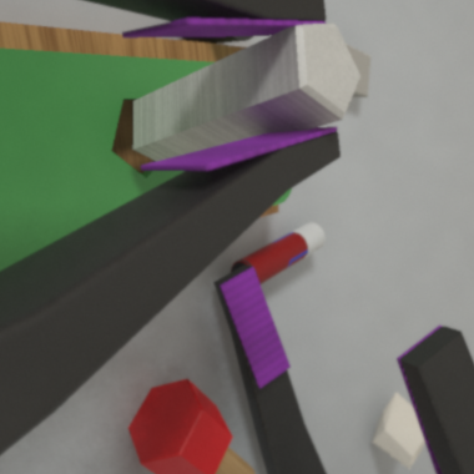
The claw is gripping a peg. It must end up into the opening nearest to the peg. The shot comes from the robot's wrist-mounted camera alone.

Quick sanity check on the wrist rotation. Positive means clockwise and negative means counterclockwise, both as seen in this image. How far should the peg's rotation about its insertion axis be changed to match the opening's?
6°

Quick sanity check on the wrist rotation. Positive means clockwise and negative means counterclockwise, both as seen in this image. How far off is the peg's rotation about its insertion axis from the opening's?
-6°

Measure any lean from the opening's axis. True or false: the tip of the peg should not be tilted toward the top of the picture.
False

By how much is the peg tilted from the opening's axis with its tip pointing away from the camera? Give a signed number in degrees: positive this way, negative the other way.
8

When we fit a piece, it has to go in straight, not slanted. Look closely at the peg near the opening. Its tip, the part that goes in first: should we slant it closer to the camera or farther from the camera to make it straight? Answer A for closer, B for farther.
A

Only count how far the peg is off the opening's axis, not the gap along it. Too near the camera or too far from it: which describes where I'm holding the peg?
Too far from it.

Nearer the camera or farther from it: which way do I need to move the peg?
Nearer the camera.

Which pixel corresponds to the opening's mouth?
(145, 134)

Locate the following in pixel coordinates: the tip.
(160, 131)

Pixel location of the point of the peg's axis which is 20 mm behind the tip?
(217, 109)

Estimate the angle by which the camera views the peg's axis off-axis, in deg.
37

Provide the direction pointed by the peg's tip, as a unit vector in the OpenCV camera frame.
[-0.70, 0.21, 0.68]

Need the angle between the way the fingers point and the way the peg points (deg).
83

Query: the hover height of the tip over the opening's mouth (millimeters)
3.6

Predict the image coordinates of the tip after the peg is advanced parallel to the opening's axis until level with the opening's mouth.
(149, 130)
